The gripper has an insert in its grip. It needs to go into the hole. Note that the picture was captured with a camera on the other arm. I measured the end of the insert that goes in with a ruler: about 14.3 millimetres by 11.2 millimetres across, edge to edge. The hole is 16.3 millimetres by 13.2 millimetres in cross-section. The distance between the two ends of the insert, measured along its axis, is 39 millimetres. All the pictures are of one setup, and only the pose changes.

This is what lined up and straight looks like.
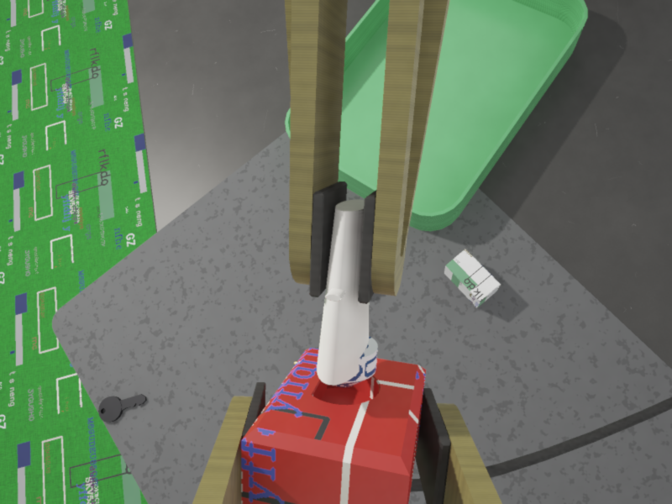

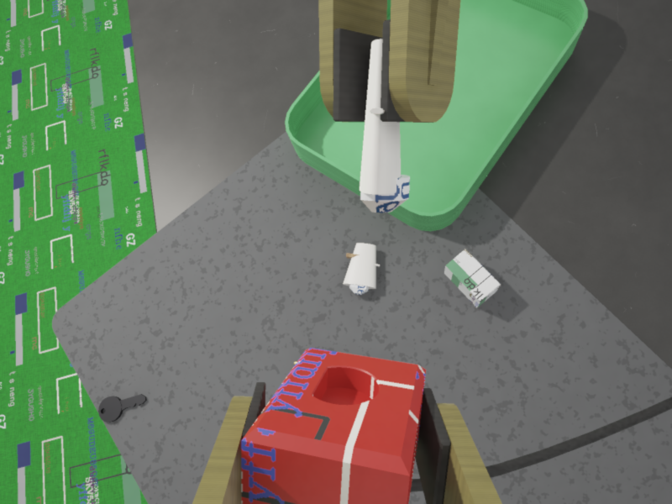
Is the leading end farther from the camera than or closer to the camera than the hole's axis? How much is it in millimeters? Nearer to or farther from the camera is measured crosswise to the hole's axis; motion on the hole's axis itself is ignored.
26 mm farther
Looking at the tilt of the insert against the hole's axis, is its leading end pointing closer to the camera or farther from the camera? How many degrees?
1 degree closer
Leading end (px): (379, 210)
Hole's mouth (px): (342, 383)
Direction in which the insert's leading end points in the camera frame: [-0.01, 0.97, 0.24]
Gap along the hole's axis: 35 mm

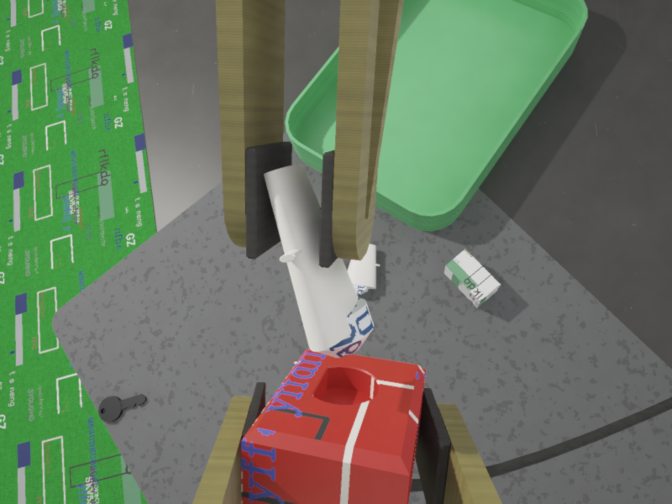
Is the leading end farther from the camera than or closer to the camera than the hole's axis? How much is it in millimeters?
5 mm closer
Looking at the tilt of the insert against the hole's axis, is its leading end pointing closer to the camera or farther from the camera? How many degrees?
5 degrees closer
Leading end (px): (346, 350)
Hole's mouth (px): (342, 383)
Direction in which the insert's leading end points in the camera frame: [0.31, 0.94, 0.15]
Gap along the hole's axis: 10 mm

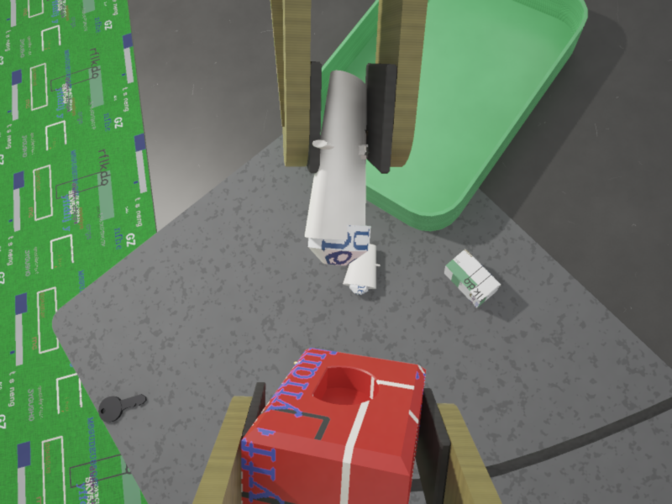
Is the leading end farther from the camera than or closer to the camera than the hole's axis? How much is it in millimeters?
5 mm farther
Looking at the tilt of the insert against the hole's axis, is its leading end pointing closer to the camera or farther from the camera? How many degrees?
11 degrees closer
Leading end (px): (334, 263)
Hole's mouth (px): (342, 383)
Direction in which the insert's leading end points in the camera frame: [-0.08, 0.99, 0.07]
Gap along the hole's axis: 26 mm

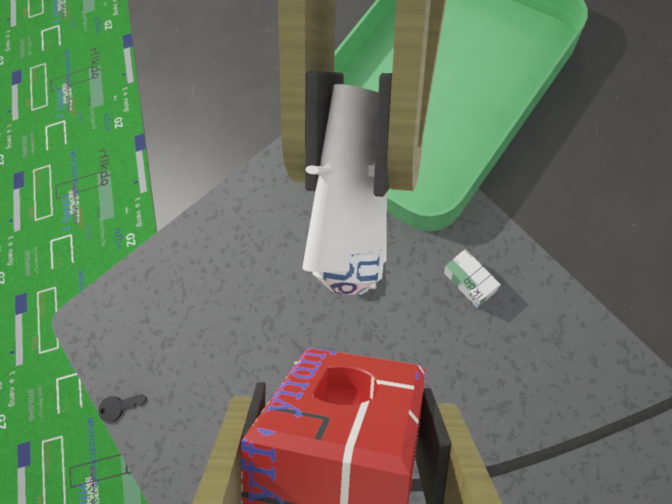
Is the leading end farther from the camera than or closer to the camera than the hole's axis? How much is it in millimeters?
3 mm closer
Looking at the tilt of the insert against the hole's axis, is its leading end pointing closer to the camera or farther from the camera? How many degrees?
5 degrees closer
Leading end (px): (345, 290)
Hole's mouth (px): (342, 383)
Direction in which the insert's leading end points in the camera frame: [-0.07, 0.98, 0.17]
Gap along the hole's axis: 23 mm

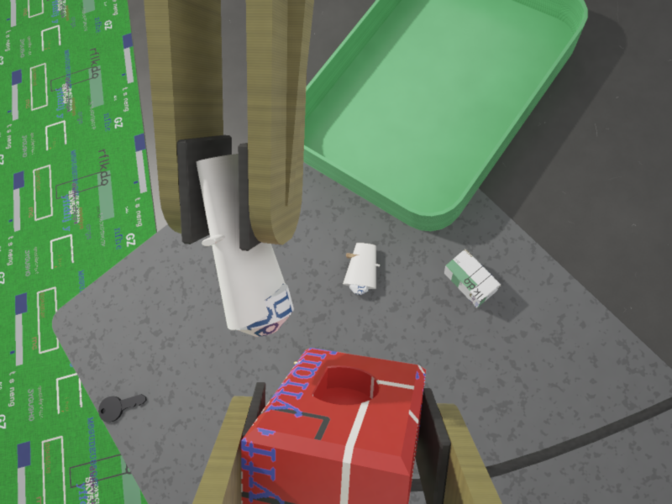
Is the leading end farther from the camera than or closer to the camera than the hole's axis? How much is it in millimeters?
5 mm farther
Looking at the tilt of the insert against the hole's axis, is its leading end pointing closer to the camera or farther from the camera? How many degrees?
4 degrees closer
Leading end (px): (266, 330)
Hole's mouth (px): (342, 383)
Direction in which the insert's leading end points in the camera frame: [0.23, 0.95, 0.19]
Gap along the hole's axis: 10 mm

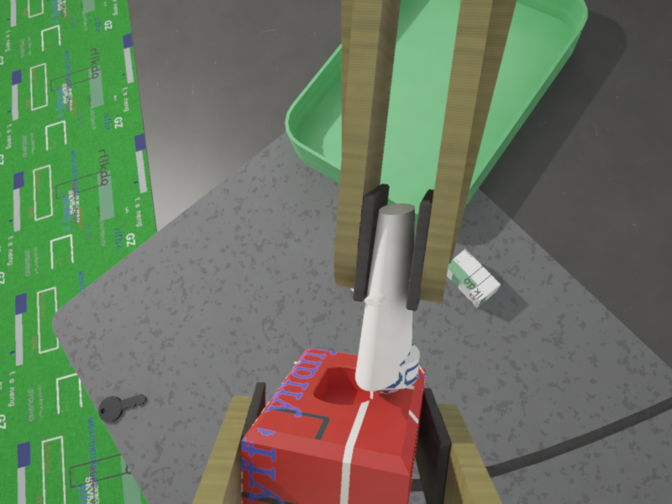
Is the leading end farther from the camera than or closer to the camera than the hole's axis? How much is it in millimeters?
1 mm closer
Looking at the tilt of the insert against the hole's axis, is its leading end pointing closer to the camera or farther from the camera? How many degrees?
0 degrees
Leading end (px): (382, 386)
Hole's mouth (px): (342, 383)
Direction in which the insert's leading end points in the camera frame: [-0.05, 0.96, 0.26]
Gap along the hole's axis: 1 mm

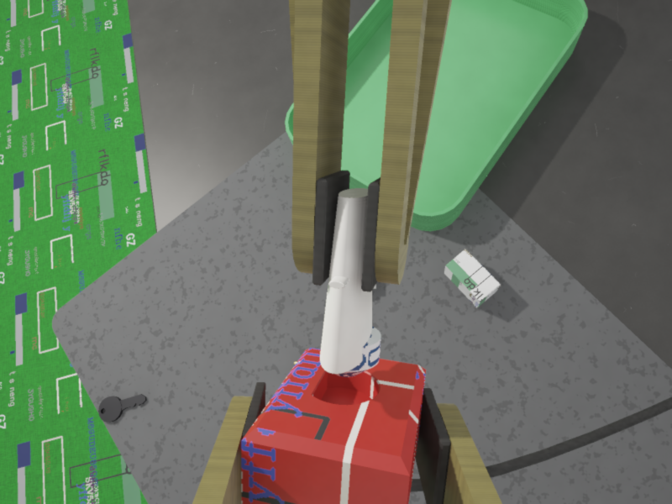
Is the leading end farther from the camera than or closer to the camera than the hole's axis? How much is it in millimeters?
0 mm
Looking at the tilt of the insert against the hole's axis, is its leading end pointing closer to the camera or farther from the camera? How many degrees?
0 degrees
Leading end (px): (345, 370)
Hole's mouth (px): (342, 383)
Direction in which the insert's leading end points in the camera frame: [-0.05, 0.97, 0.26]
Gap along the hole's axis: 4 mm
